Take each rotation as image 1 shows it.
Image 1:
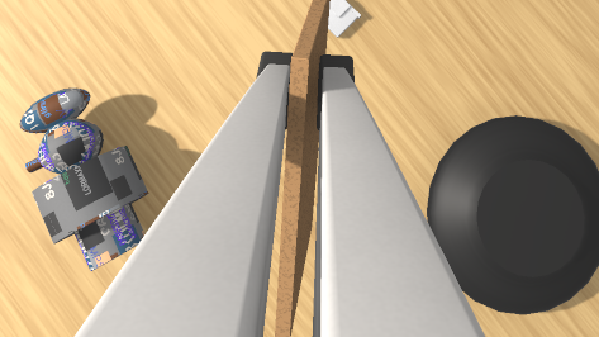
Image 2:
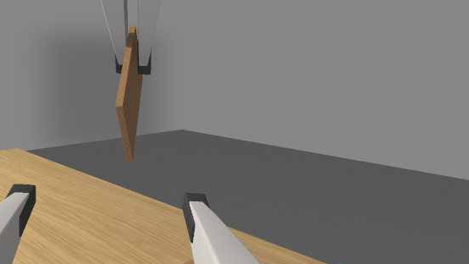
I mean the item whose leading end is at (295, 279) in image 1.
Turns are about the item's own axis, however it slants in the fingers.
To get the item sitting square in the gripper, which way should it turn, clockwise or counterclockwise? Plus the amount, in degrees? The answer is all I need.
6° counterclockwise
